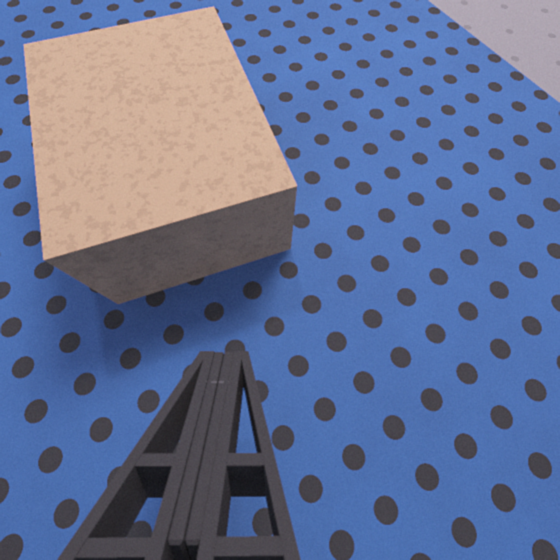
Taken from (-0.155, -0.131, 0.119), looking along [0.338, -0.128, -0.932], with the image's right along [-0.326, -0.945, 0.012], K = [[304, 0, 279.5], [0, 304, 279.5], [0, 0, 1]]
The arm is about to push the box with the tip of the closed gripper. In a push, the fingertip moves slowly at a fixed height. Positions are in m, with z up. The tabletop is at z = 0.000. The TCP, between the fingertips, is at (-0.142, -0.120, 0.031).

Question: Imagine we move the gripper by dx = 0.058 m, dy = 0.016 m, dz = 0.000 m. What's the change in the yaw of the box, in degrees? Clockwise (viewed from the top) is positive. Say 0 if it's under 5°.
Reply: 11

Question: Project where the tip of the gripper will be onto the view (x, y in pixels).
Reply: (135, 212)

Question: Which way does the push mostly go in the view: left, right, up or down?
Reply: up
